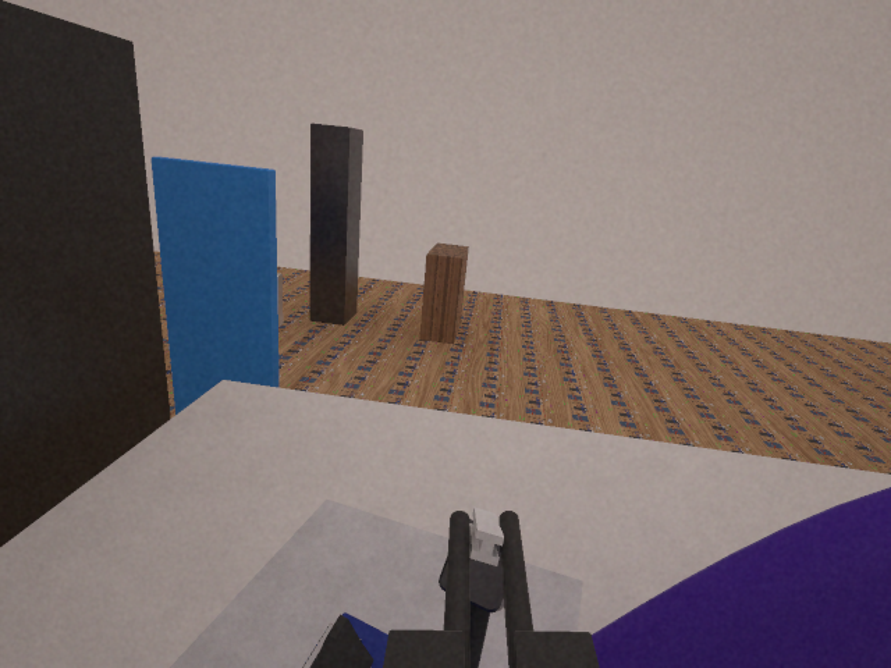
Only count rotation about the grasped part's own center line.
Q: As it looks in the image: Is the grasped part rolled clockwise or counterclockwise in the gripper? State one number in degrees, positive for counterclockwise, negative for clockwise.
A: -16

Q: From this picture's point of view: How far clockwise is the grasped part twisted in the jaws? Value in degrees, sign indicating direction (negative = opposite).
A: 16
